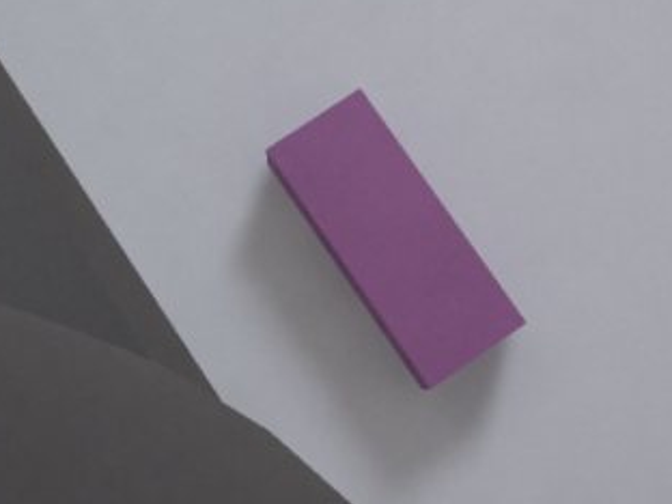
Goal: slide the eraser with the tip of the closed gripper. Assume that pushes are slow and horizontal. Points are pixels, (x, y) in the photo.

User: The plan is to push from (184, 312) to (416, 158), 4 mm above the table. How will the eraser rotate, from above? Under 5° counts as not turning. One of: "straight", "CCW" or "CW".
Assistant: CW
